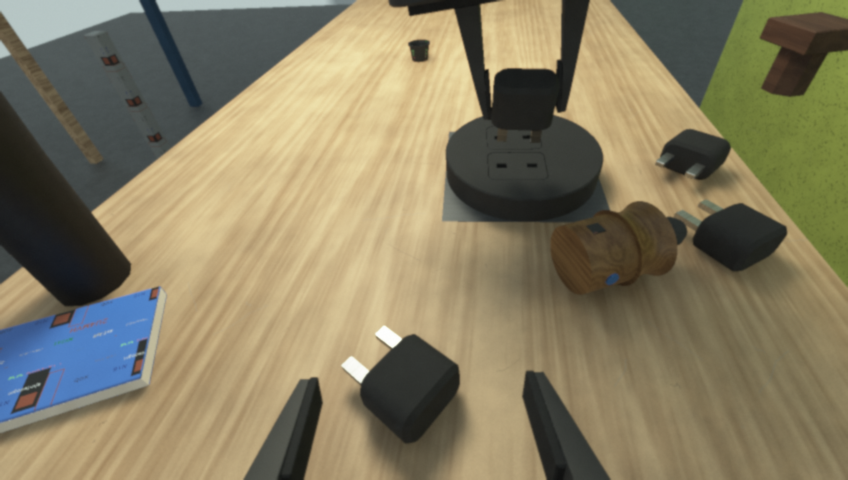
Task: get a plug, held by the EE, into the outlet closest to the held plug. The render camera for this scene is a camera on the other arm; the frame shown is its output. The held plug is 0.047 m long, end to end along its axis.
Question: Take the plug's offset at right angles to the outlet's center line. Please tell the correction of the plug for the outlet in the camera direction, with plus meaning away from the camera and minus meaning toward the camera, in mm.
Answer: +5.3 mm

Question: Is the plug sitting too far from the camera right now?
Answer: No

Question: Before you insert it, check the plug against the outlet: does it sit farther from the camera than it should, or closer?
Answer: Closer

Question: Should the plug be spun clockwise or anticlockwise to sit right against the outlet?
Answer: anticlockwise

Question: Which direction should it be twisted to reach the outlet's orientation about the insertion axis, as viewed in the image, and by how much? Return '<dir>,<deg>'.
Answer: counterclockwise,5

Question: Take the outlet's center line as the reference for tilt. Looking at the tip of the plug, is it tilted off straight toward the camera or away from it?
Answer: Away

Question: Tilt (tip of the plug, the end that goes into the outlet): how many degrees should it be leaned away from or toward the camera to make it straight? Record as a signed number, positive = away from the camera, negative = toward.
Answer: -8°
